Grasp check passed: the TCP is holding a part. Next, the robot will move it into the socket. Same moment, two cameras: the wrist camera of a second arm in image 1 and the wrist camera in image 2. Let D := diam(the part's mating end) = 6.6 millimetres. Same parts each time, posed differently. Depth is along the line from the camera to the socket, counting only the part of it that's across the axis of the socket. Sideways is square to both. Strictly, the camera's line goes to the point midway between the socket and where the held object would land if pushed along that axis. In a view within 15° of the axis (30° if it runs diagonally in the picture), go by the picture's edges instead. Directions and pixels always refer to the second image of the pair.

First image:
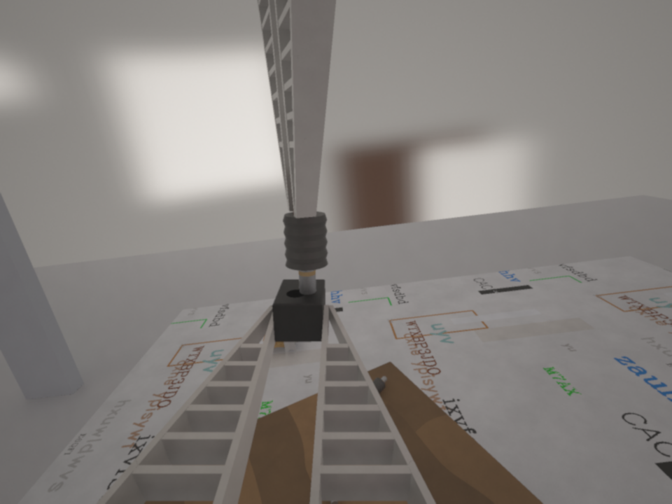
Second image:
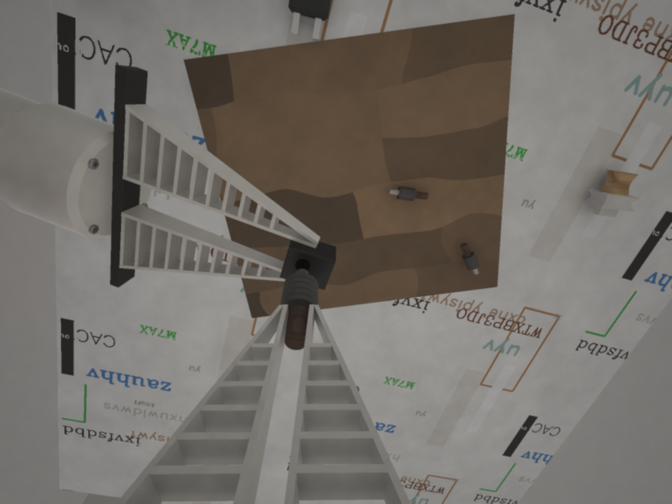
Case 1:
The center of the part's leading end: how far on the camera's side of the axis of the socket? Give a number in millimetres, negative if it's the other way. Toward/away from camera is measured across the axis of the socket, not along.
-5
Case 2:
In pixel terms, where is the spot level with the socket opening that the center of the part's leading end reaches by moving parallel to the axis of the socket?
(302, 273)

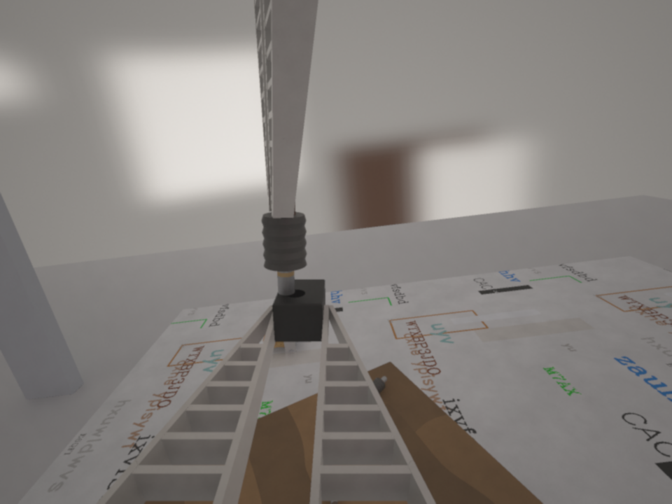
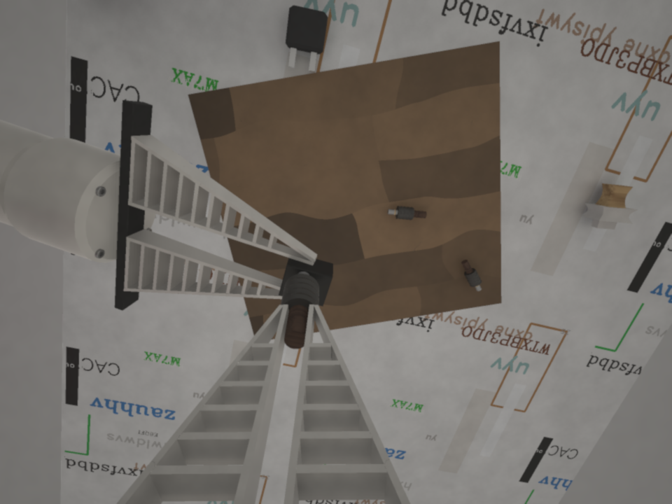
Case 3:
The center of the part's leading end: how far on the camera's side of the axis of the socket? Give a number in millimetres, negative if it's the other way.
+4
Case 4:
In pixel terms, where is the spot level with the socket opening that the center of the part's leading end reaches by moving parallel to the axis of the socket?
(303, 276)

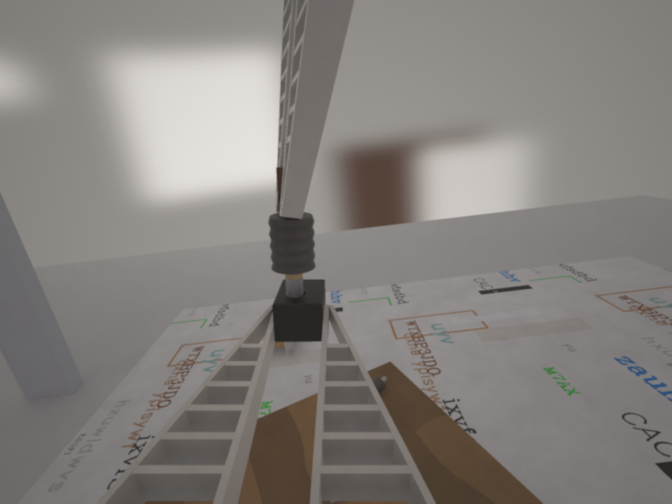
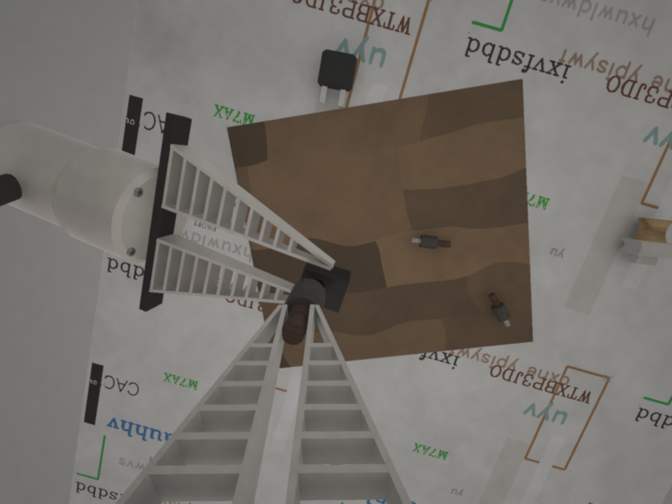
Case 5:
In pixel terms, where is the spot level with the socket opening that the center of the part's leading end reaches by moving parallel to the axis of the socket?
(312, 284)
